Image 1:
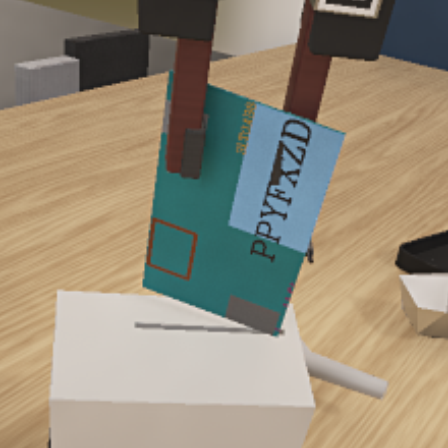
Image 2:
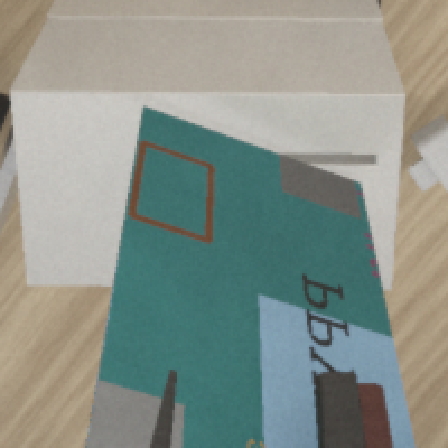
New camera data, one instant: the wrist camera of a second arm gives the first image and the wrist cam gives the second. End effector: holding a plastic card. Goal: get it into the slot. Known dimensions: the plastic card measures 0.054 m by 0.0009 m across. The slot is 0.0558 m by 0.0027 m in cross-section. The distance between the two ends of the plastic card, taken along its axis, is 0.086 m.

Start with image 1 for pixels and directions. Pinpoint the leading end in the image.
[209, 311]
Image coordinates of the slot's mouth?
[211, 328]
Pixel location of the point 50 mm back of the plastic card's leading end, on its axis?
[234, 203]
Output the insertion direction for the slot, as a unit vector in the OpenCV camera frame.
[-0.16, 0.66, 0.73]
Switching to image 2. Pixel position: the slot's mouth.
[256, 159]
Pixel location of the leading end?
[254, 145]
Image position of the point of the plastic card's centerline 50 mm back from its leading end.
[260, 338]
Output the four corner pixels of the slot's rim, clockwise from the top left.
[136, 152], [376, 155], [375, 165], [136, 162]
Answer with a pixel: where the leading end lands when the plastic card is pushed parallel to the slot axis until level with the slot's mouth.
[254, 137]
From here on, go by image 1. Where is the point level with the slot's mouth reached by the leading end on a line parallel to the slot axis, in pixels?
[208, 318]
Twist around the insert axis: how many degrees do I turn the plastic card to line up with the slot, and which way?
24°, counterclockwise
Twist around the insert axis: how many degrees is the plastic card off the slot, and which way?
24°, clockwise
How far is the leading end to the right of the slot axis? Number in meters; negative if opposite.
-0.0017
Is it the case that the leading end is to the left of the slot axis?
Yes
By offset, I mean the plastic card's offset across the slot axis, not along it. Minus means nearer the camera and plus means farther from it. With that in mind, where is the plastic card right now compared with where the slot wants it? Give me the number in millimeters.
+5.5 mm
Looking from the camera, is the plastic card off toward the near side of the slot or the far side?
Far side
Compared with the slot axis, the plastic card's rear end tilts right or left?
Right
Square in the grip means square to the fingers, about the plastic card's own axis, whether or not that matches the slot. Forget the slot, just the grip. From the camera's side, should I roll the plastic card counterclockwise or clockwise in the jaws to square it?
counterclockwise
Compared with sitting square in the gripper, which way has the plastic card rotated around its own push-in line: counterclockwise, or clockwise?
It has rotated clockwise, by 24 degrees.
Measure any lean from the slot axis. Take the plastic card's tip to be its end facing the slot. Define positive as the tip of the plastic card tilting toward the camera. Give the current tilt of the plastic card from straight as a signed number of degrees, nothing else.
-4
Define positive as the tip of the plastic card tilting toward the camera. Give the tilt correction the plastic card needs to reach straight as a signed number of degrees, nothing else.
4
